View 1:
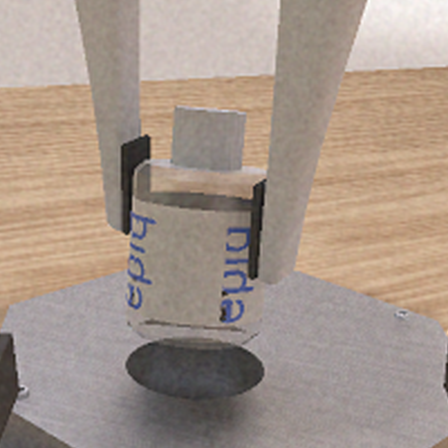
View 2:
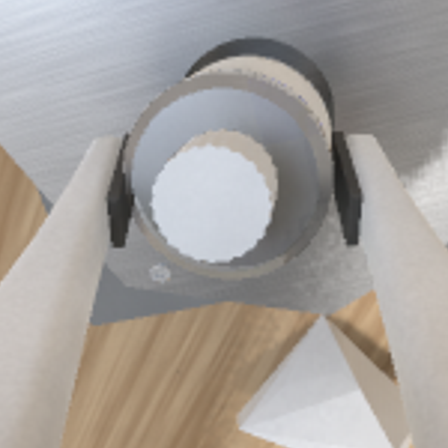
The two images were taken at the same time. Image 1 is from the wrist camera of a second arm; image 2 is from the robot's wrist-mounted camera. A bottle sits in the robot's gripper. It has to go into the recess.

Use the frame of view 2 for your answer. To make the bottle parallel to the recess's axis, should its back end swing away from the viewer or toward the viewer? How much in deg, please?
away, 8.6°
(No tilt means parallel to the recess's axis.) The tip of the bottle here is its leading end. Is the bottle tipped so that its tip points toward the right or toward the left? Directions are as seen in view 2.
Its tip points toward the right.
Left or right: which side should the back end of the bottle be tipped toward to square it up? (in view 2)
Right
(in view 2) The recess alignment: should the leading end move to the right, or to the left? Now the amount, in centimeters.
right, 0.05 cm
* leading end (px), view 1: [192, 332]
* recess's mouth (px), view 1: [195, 366]
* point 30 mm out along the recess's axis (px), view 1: [202, 245]
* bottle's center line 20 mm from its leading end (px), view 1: [199, 246]
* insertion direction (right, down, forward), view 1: [-0.06, 0.89, 0.46]
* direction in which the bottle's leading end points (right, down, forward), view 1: [-0.08, 0.95, 0.30]
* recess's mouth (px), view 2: [254, 116]
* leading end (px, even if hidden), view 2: [250, 135]
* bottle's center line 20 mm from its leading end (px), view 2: [238, 157]
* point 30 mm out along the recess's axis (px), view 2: [250, 171]
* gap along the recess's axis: 0.89 cm
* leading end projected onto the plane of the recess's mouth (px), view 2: [251, 121]
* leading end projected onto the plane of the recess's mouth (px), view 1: [190, 367]
